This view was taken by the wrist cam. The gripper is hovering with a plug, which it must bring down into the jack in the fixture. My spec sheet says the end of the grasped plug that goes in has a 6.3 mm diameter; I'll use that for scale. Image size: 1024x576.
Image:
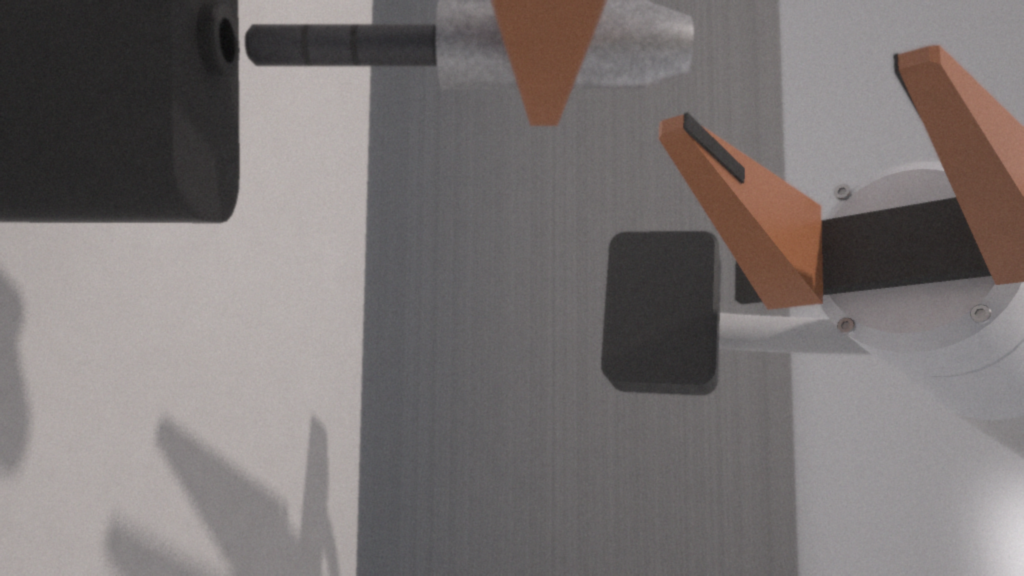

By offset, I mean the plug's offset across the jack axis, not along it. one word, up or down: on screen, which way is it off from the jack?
down
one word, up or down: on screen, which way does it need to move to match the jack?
up
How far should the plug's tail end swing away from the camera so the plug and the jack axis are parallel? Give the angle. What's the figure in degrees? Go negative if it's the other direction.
0
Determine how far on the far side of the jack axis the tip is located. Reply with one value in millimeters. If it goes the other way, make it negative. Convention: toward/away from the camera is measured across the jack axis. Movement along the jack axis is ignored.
3
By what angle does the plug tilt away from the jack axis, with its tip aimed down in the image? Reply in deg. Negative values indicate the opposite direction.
0
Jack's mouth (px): (227, 40)
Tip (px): (249, 45)
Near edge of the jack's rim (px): (219, 40)
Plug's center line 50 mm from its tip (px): (569, 45)
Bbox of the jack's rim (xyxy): [218, 17, 235, 63]
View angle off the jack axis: 70°
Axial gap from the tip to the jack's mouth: 2 mm
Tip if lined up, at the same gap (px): (242, 40)
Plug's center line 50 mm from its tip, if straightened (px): (569, 45)
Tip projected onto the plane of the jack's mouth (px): (234, 45)
